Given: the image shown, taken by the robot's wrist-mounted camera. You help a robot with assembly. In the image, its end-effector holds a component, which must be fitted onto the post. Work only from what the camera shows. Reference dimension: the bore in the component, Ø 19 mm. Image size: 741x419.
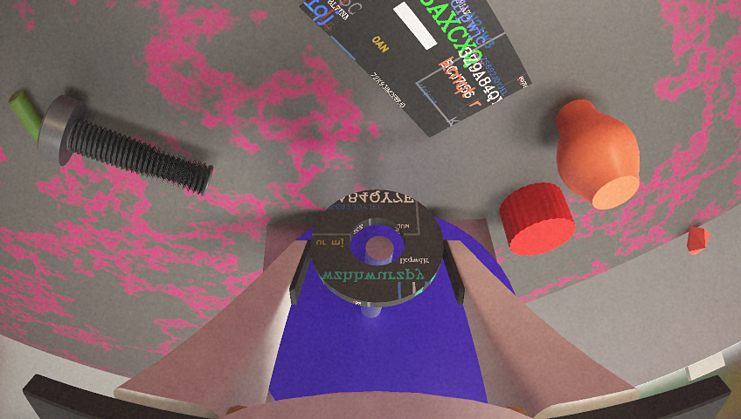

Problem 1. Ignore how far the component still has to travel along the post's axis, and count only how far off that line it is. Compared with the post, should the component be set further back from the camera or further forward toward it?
Further back

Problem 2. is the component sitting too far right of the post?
no

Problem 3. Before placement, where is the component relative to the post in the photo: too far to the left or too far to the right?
It's too far to the left.

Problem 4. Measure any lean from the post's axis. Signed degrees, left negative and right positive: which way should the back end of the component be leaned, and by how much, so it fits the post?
+4°

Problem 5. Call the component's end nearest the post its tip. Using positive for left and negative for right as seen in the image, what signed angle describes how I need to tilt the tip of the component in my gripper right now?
4°
